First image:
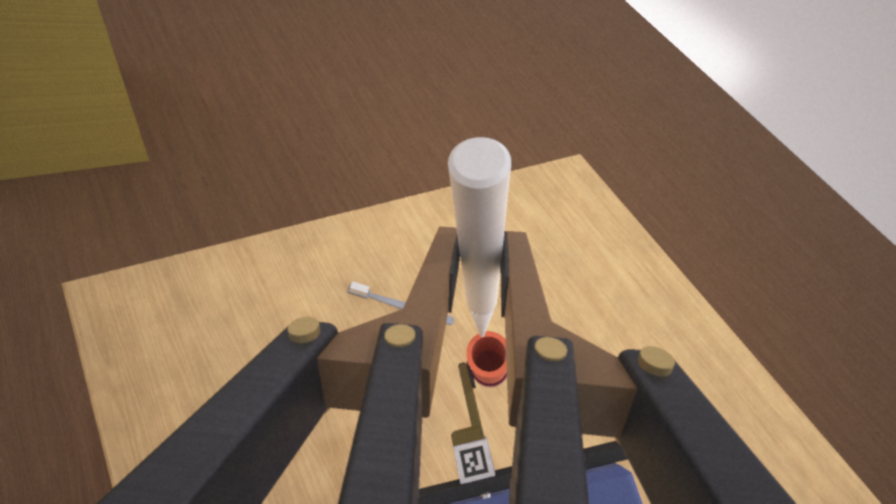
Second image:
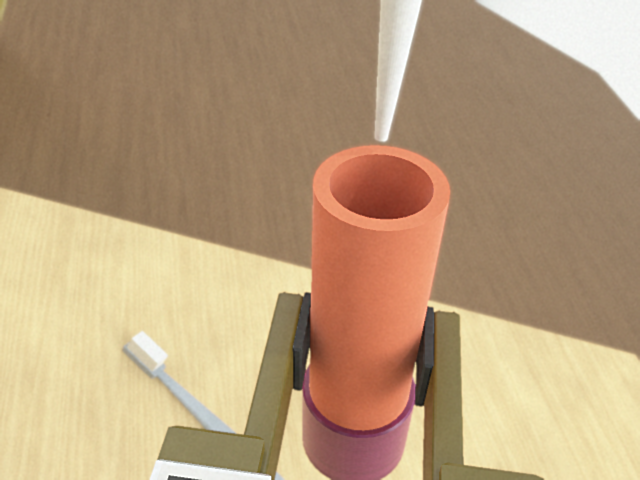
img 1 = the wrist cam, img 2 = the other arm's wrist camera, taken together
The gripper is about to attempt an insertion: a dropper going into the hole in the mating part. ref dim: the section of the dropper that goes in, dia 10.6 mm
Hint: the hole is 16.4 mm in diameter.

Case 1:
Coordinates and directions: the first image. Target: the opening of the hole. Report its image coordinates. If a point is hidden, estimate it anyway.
x=488, y=353
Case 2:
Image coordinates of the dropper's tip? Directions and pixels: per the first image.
x=482, y=334
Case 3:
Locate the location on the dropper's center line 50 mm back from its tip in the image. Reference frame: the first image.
x=481, y=303
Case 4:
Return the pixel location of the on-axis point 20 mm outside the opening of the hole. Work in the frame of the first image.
x=488, y=348
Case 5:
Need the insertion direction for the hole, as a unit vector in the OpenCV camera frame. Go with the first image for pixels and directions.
[0.10, 0.37, 0.92]
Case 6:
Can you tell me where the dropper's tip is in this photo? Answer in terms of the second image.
x=380, y=138
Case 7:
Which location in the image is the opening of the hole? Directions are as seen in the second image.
x=381, y=184
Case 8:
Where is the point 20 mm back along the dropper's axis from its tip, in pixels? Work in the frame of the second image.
x=398, y=18
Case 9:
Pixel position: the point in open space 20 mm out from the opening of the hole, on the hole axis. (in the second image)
x=394, y=68
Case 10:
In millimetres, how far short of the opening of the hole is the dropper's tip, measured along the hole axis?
2.7 mm
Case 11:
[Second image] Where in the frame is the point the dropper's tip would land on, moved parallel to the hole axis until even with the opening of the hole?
x=379, y=151
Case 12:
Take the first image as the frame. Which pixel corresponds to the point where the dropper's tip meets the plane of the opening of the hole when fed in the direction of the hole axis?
x=482, y=335
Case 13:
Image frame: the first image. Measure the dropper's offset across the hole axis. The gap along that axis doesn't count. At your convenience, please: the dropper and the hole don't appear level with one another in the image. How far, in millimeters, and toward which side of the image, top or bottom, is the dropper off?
Toward the top, 8.5 mm
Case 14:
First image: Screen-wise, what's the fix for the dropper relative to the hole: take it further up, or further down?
Take it further down on the screen.
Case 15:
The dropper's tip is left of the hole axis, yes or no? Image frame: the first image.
Yes
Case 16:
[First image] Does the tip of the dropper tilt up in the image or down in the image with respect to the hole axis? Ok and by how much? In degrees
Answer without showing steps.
Down, 3.4 degrees
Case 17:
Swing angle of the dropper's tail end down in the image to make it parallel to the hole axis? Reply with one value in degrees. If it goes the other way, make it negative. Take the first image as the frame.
3.4
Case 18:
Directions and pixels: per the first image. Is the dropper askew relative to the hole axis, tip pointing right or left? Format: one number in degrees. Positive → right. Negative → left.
-1.3
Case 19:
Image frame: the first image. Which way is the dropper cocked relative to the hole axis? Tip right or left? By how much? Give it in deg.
Left, 1.3 degrees
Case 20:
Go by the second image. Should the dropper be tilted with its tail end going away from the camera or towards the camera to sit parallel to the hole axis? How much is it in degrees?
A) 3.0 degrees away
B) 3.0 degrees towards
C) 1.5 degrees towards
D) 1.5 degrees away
B
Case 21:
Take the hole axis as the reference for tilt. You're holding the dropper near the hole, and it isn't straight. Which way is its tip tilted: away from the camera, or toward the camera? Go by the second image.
toward
